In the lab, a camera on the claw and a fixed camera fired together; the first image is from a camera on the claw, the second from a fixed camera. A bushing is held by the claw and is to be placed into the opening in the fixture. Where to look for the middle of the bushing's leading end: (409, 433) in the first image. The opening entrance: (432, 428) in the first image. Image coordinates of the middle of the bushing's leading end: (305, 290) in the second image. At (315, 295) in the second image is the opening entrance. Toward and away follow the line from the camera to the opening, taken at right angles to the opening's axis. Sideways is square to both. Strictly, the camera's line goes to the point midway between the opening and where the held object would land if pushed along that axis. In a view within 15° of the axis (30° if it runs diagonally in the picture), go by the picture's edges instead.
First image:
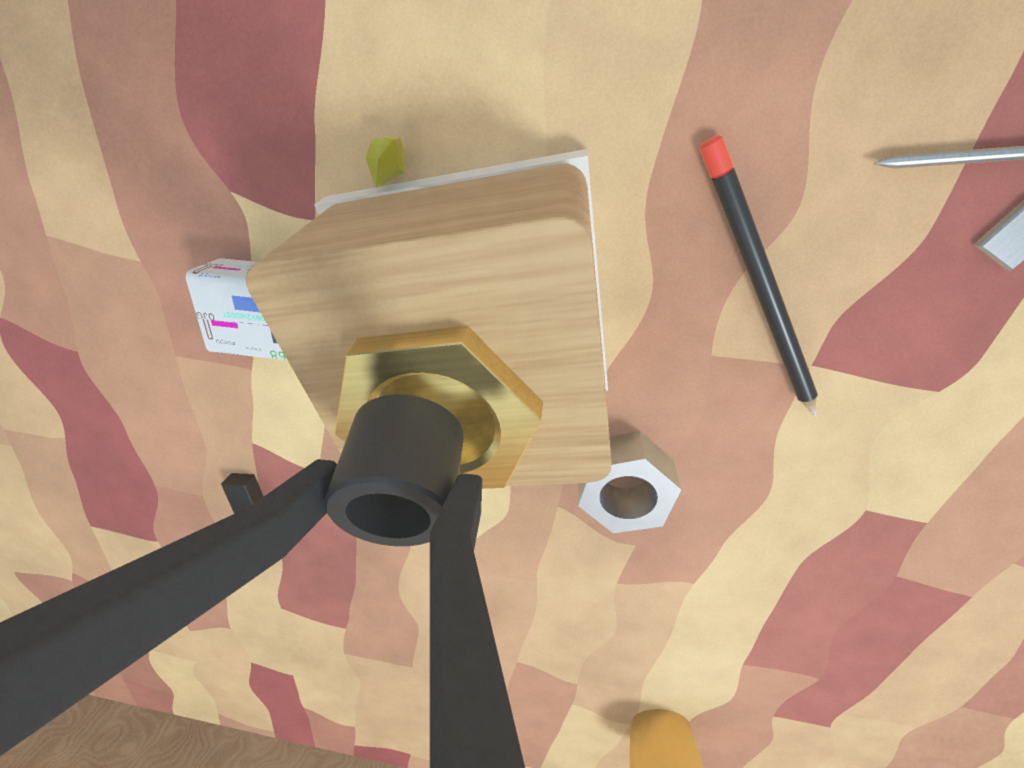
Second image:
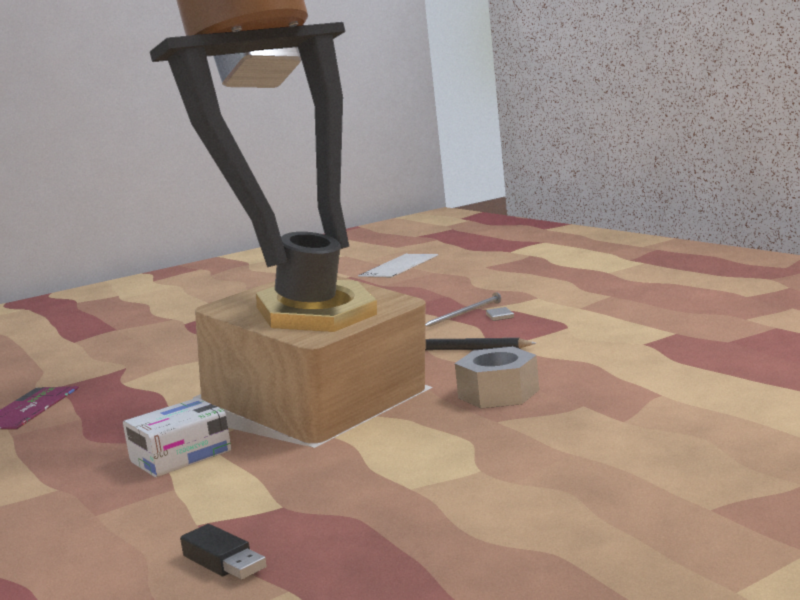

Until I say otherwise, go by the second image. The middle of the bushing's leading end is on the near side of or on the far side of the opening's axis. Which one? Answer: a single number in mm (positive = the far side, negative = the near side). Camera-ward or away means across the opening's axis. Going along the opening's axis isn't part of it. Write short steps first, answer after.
The second image: leading end at (305, 290), opening at (315, 295)
The first image: leading end at (409, 433), opening at (432, 428)
Let g be the gap along the axis, d the offset away from the second image's camera, and s the offset to the right in the second image
s ≈ -5.7 mm
In the second image it looks 2.9 mm out along the axis: 0.94 g + 0.33 d = 2.9
In the first image it looks 3.6 mm out along the axis: 0.72 g - 0.68 d + 0.17 s = 3.6
Solving: g = 4.0 mm, d = -2.5 mm
=> -2.5

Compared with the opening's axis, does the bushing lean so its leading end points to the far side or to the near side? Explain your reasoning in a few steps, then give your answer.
If it were straight, the bushing would be seen about 71° from end-on
It's seen about 69° from end-on
Its tail end leans 71 - 69 = 2° to the near side, so its leading end points to the far side
=> Far side

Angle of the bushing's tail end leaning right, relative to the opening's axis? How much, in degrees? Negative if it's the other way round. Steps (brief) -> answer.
Leading end at (305, 290)
20 mm back along its center line: (308, 255)
If it were straight, that would be at (303, 254)
The difference has a component of 4.7 px right
At about 1.91 px/mm, that's 4.7 / 1.91 = 2.5 mm
Its tail end leans asin(2.5 / 20) = 7° that way, so its leading end points left
=> 7

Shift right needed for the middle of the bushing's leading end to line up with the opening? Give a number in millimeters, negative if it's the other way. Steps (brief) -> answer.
Leading end at (305, 290), opening at (315, 295)
Gap along the axis ≈ 4.0 mm
Pushed straight in, it lands at (305, 297)
Its miss has a component of 10.6 px left
Scale that way ≈ 1.88 px/mm
Offset = 10.6 / 1.88 = 5.6 mm
=> 5.6

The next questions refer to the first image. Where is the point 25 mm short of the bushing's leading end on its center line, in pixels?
(391, 507)

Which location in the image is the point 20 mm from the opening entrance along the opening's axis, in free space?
(415, 478)

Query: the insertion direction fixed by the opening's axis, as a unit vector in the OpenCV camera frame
[0.11, -0.61, 0.79]

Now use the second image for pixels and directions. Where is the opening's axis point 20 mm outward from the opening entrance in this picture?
(314, 260)

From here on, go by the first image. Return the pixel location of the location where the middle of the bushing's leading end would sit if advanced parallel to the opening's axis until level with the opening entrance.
(412, 423)
